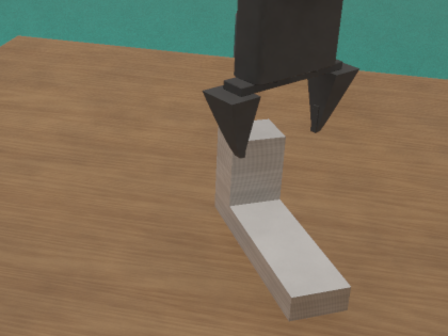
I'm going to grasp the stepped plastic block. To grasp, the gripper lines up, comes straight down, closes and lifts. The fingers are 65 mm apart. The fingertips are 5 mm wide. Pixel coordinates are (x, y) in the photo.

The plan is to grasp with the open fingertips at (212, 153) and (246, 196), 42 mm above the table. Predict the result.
It's held firmly, and lifts cleanly.
